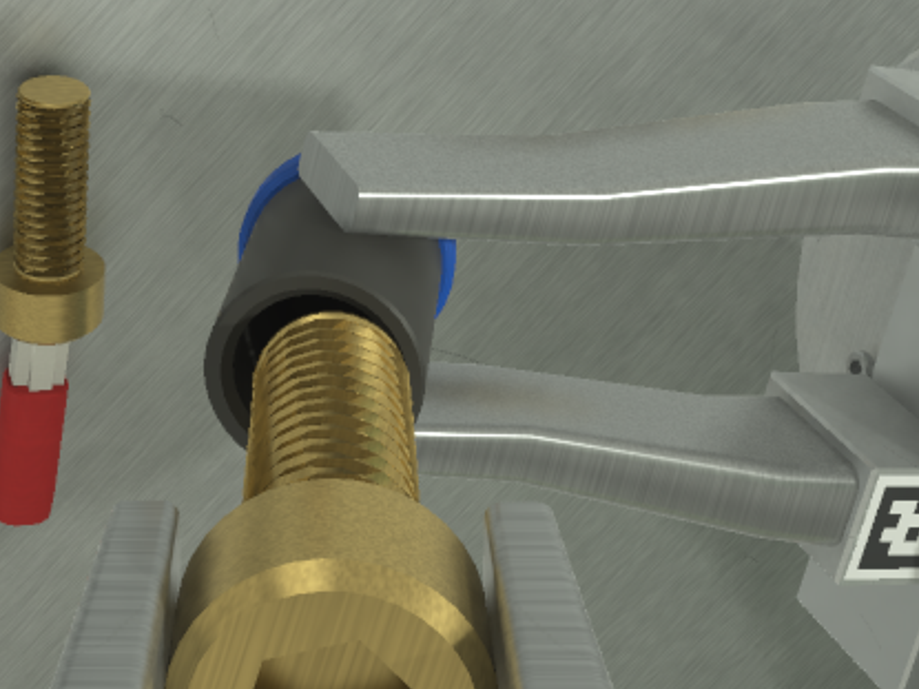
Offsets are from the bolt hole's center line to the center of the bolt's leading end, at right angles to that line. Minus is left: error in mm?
1.8 mm

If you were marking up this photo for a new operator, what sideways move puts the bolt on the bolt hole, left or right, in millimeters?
Left, 1.8 mm

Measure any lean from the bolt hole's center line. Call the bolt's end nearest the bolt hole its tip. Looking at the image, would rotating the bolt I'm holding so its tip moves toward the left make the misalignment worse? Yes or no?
Yes

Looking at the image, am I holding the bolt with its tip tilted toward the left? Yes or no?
Yes

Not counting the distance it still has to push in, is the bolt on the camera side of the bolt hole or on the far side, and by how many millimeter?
On the camera side, 0.7 mm.
